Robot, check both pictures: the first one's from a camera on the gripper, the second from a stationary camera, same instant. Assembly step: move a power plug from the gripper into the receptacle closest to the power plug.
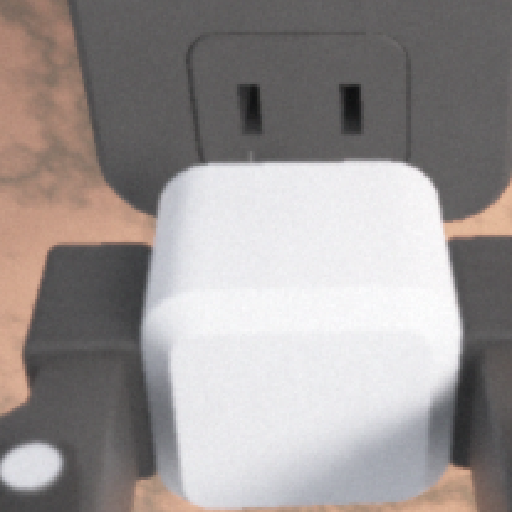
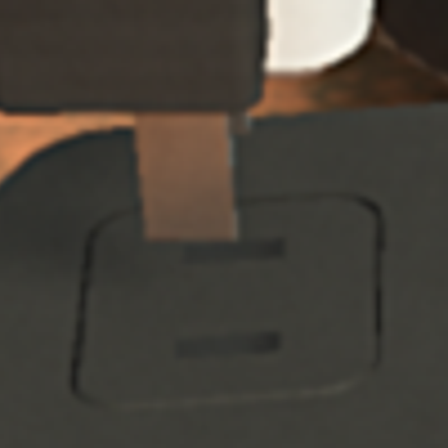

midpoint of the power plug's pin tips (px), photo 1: [298, 165]
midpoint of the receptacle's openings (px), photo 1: [300, 109]
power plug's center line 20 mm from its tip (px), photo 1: [300, 268]
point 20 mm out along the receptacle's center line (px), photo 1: [286, 207]
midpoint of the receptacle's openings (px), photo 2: [230, 297]
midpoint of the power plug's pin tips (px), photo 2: [199, 183]
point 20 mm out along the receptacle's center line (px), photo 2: [199, 68]
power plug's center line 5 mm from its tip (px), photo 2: [194, 129]
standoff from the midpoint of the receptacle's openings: 10 mm
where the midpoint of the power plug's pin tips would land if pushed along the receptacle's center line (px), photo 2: [215, 302]
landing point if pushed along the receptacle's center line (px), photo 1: [305, 116]
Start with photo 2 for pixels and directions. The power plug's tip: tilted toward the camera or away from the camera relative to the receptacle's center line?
away
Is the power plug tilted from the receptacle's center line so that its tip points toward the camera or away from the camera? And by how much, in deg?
5.5 deg away
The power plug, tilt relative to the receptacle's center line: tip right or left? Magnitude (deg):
1.8 deg left
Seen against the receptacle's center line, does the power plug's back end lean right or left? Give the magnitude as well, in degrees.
1.8 deg right
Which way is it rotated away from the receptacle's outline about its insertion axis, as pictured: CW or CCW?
CW
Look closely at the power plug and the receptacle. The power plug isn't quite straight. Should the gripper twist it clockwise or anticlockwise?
anticlockwise
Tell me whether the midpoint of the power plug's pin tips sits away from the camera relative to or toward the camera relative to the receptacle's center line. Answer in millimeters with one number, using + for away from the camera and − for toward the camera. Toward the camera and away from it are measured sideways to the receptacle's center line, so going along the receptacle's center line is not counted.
0
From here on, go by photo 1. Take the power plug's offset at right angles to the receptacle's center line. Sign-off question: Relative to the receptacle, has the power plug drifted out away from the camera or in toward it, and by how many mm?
Out away from the camera, 1 mm
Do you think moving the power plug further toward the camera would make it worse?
No
